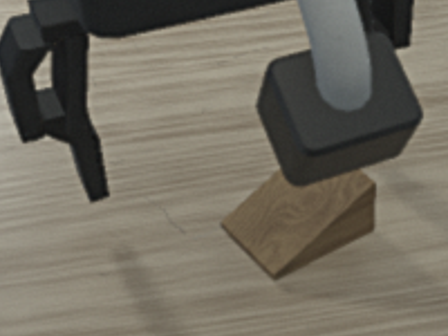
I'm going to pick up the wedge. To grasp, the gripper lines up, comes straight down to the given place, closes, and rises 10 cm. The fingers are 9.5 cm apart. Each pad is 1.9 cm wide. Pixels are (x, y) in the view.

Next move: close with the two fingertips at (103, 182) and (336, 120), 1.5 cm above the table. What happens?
The fingers miss it, and close on air.
